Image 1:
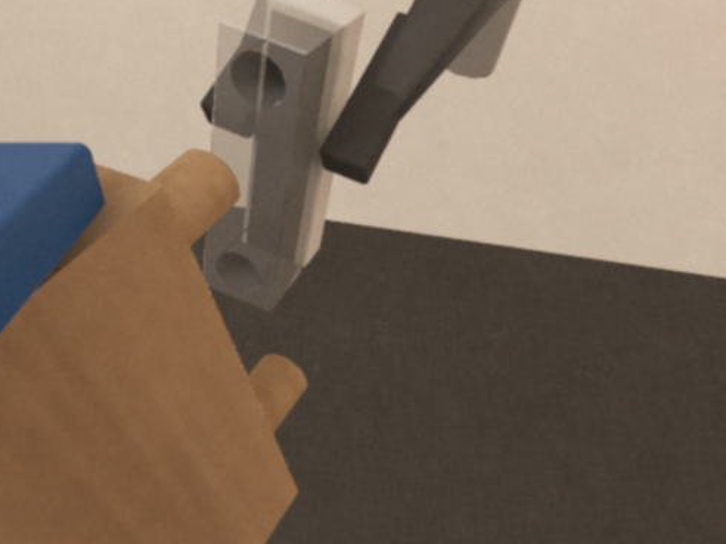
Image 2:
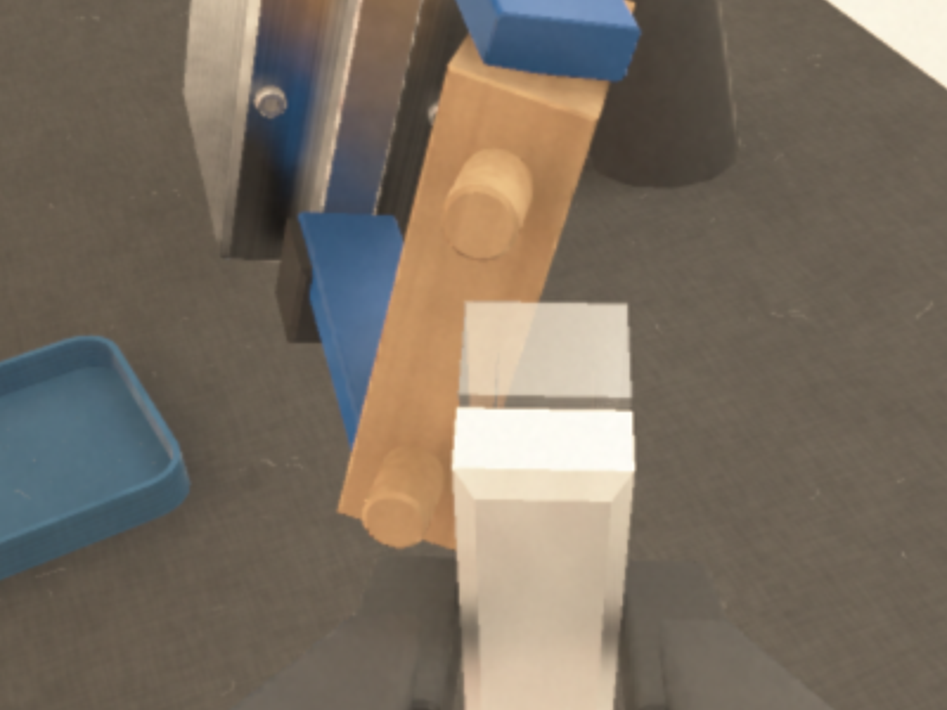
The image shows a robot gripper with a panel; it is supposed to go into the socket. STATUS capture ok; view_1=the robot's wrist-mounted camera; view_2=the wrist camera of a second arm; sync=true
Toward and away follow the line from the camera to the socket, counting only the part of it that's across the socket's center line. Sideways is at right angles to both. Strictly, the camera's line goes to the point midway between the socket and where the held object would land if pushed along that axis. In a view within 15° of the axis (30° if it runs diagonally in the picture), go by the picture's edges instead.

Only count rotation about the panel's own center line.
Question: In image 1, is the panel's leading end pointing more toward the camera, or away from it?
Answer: away

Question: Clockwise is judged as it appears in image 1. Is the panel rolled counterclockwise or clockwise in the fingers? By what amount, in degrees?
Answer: clockwise, 1 degree
